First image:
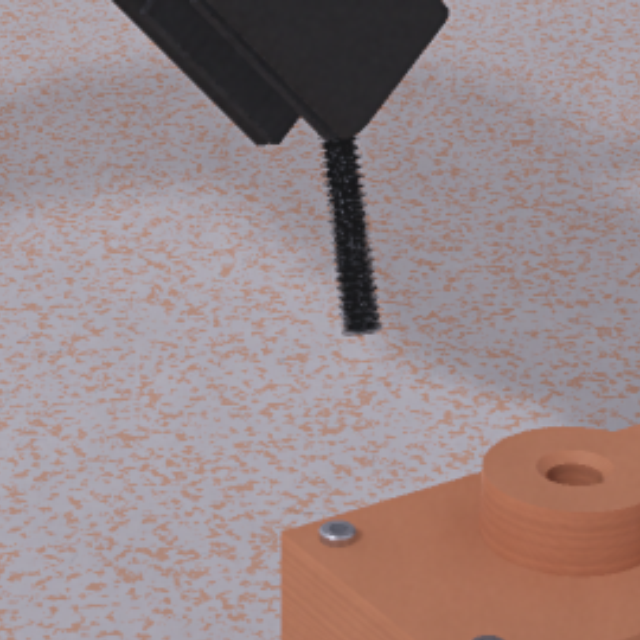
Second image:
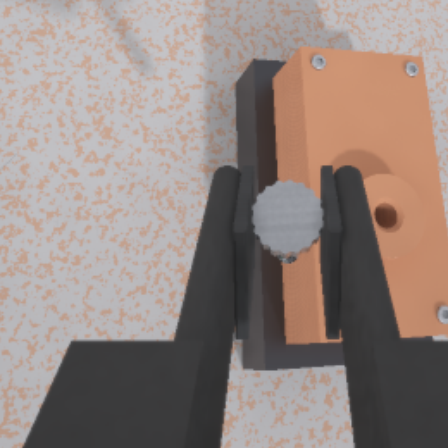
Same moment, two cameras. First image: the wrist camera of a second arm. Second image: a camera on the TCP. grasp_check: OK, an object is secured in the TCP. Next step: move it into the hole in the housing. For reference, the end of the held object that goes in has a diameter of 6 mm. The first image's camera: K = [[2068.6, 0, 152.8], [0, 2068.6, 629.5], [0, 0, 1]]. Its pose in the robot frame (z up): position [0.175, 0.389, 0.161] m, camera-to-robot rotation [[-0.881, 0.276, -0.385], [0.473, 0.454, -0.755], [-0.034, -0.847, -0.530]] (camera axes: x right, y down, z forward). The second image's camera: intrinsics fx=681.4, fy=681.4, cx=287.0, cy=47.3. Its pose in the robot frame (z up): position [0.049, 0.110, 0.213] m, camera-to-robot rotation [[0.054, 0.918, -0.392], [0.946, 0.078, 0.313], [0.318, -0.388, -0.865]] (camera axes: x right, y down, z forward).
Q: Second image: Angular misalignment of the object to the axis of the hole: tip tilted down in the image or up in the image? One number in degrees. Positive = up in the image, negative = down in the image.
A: -8
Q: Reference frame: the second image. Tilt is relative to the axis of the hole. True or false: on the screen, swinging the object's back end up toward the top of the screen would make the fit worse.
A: True
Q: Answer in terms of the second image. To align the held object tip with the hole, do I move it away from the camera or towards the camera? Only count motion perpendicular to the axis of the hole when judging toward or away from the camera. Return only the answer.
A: away
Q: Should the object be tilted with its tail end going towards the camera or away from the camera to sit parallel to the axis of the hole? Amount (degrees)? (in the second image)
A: away, 17 degrees
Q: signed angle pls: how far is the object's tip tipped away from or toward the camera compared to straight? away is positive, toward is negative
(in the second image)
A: +17°
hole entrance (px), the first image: (575, 467)
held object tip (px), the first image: (362, 332)
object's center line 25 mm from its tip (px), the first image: (339, 148)
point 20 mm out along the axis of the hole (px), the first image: (587, 325)
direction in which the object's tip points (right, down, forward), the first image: [0.14, 0.96, 0.25]
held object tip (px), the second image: (287, 251)
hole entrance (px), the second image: (388, 214)
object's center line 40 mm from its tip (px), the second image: (287, 220)
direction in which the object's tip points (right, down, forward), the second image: [0.00, 0.43, 0.90]
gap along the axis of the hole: 9 mm
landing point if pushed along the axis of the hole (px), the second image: (277, 256)
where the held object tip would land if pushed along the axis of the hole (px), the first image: (360, 390)
